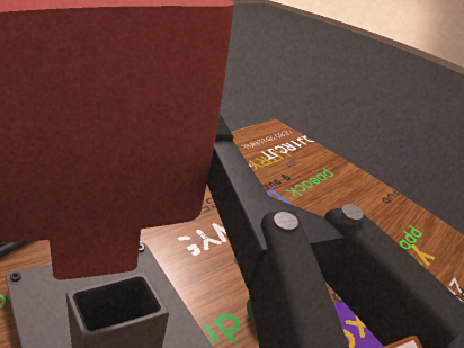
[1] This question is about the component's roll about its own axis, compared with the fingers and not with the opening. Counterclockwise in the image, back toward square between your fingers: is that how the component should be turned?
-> No
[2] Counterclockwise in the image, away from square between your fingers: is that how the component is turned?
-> Yes
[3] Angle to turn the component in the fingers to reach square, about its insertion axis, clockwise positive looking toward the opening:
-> +8°
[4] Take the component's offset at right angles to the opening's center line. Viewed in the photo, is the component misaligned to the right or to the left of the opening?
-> Left
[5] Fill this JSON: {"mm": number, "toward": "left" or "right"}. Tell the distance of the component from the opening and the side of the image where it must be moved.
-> {"mm": 8.0, "toward": "right"}
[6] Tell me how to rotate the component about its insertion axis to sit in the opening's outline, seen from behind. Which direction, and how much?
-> Counterclockwise, 9 degrees
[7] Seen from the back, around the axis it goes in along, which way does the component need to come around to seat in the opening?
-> Counterclockwise
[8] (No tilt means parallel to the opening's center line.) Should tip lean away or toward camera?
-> toward
